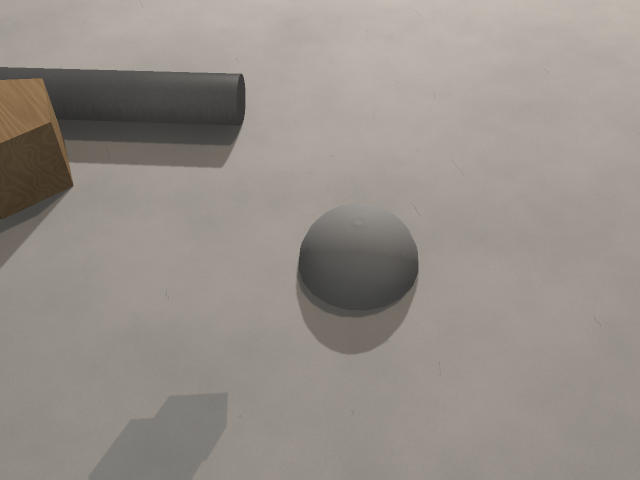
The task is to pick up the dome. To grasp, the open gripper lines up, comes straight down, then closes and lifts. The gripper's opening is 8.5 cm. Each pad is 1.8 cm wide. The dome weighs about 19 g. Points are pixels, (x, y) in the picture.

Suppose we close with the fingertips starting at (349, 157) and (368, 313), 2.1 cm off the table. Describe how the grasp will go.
It slips out of the fingers as they lift.
